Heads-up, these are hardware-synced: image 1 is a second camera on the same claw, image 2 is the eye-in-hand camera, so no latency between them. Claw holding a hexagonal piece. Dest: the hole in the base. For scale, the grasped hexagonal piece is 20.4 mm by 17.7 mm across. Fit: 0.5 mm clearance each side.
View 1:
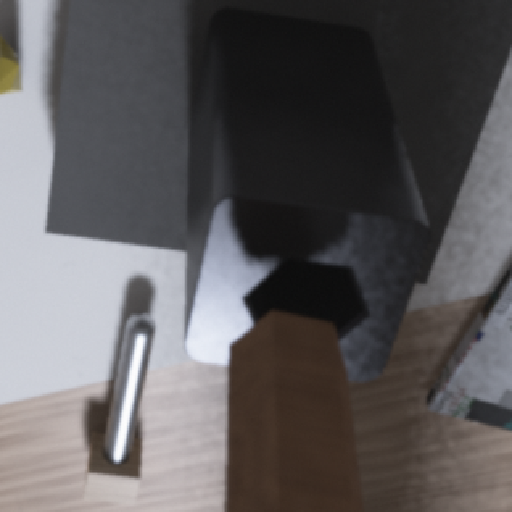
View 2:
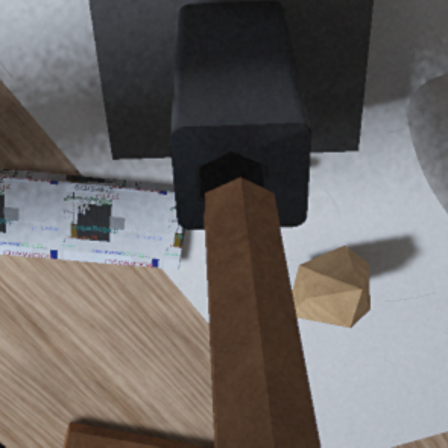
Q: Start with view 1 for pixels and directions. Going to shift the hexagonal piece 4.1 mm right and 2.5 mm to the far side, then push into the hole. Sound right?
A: Not yet. Tilt the hexagonal piece's rear end 3° to the far side, pivoting on its tip. Turn it 4° counterclockwise, as seen from its rear end. Then make that move, and guide it straight in.
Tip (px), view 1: [288, 357]
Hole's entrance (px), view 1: [306, 306]
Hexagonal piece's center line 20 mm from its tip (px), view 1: [292, 446]
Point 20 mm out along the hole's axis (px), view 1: [316, 387]
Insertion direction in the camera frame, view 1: [0.01, -0.54, 0.84]
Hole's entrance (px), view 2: [232, 183]
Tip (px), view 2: [238, 208]
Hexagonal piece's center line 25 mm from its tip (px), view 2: [246, 281]
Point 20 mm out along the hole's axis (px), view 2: [235, 235]
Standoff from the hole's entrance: 15.2 mm
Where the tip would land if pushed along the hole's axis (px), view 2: [236, 170]
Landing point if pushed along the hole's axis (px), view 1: [282, 298]
